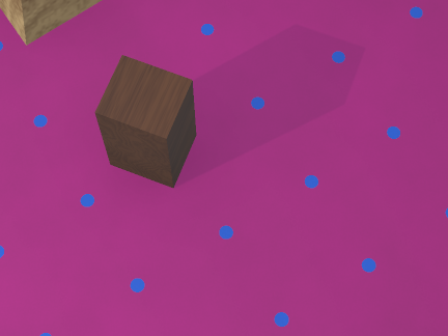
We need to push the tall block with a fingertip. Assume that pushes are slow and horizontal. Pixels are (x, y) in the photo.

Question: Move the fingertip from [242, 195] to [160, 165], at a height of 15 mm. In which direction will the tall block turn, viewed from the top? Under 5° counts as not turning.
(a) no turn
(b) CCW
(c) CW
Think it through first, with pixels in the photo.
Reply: In the photo, it goes mostly left.
The center of mass is at [149, 124]. Projected to the push's height, it's at [151, 138].
The push's line passes below the center of mass.
Pushing left, below the center of mass, turns it clockwise.
Answer: c
